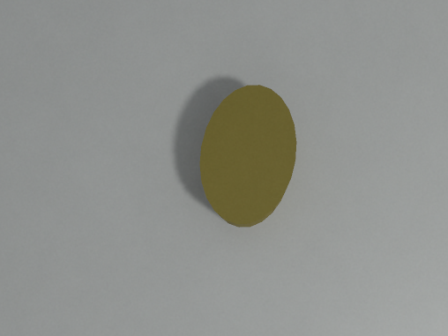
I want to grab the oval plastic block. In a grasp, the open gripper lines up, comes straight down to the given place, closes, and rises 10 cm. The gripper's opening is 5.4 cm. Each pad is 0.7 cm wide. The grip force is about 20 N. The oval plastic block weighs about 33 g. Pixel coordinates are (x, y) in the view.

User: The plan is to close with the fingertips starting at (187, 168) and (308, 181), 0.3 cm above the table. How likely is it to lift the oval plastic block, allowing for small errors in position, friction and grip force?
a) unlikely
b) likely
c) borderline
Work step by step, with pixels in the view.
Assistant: Way in: clear.
The fingers overlap it by 1.8 cm from their tips.
Width at the pads: 3.8 cm
Once gripped, the pads press on it head-on.
Weight: about 33 g
Center of mass: (248, 158), 0.6 cm horizontally from the middle of where it's gripped
The pads can hold that.
Answer: b
